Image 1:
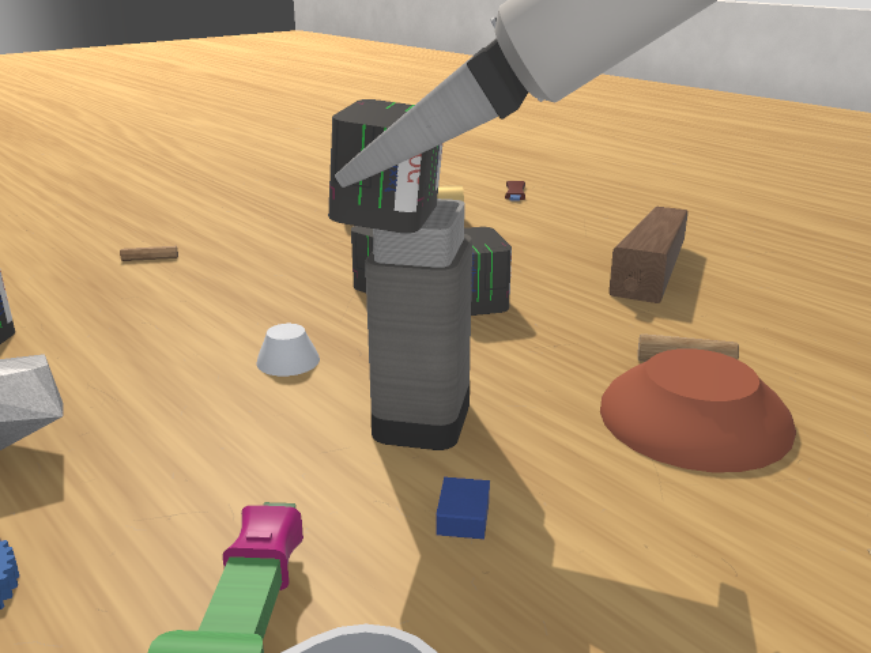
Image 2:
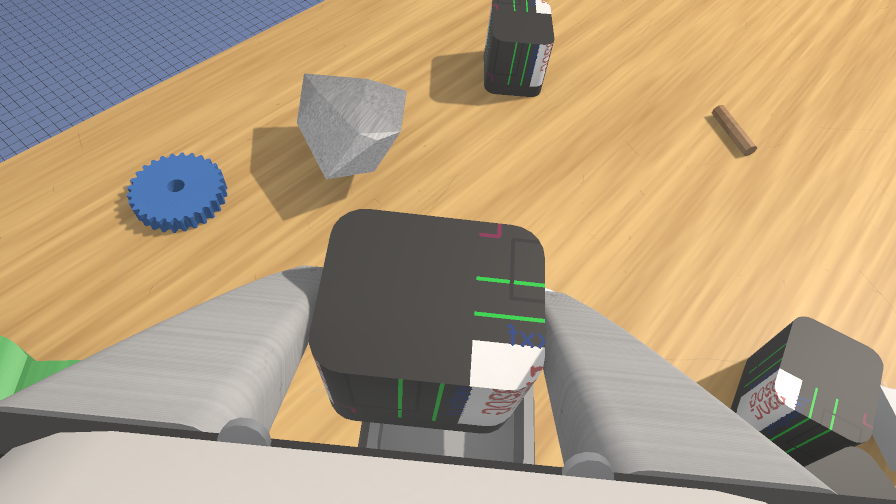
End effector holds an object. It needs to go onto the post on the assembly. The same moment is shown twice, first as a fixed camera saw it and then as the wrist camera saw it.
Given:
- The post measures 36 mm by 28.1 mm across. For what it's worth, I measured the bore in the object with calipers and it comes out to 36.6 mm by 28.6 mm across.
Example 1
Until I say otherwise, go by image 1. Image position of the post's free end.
(420, 212)

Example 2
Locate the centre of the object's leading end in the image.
(384, 210)

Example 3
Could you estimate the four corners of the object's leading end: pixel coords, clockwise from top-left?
(323, 220), (357, 188), (439, 201), (416, 235)

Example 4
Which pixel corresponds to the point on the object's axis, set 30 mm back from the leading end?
(390, 127)

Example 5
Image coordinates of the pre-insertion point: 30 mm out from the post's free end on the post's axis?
(419, 129)

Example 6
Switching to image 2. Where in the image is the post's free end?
(453, 410)

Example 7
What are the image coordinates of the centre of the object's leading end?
(424, 356)

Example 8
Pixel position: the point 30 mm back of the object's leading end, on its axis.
(431, 303)

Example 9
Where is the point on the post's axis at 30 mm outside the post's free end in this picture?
(468, 353)

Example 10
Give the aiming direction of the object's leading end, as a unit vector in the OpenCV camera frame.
[-0.08, 0.48, 0.87]

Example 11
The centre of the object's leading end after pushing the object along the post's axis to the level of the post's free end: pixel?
(424, 359)

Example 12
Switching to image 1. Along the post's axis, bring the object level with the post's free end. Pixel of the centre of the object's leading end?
(384, 216)

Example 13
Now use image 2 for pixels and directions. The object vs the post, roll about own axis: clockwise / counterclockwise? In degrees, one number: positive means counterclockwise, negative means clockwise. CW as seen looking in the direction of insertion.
0.0

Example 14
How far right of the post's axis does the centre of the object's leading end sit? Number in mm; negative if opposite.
-8.6

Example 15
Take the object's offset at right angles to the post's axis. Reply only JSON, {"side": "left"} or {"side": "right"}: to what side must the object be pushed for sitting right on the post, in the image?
{"side": "right"}

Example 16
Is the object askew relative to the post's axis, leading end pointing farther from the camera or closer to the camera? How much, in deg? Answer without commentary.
farther, 5.6°

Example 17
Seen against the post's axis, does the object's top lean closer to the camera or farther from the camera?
closer

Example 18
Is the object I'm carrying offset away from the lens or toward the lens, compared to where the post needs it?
It's offset away from the lens.

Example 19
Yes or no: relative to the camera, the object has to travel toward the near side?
Yes

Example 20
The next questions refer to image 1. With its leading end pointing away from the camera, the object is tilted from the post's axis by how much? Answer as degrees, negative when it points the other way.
1.1

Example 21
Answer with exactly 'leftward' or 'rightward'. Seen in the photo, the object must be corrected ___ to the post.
rightward
